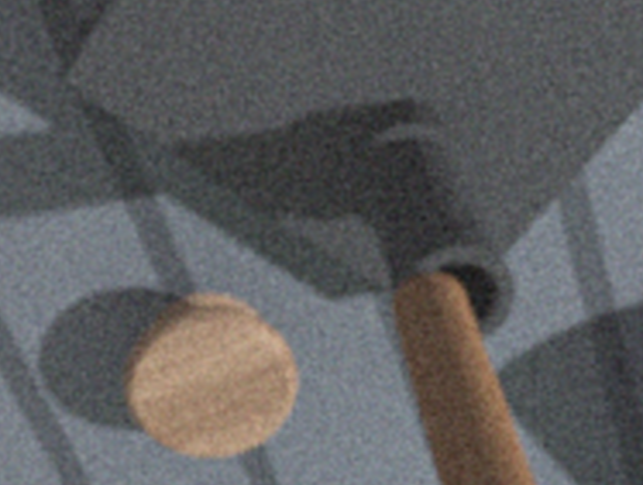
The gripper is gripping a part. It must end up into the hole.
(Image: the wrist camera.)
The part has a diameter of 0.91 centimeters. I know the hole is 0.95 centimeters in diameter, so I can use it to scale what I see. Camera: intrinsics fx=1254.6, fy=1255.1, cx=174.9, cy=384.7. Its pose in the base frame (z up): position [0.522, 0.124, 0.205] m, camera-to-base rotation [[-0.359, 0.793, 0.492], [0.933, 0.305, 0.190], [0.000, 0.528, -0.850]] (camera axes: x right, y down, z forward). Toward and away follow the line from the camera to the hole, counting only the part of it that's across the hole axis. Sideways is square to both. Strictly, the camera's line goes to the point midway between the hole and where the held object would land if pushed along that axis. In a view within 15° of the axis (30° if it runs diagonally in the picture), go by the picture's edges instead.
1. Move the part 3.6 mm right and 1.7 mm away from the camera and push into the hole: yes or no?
No. Swing the part's tail end 3° towards the camera, pivoting on its tip. Then make that move, and slide it straight in.

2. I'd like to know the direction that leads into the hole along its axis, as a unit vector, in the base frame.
[0.00, 0.00, -1.00]

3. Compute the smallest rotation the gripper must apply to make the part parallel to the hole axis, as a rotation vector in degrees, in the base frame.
[1, -3, 0]

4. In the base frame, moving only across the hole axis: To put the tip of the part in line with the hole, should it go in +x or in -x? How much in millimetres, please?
1.4 mm -x
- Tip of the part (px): (428, 304)
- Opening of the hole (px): (457, 298)
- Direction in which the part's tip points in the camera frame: [0.00, -0.57, 0.82]
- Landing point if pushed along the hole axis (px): (425, 298)
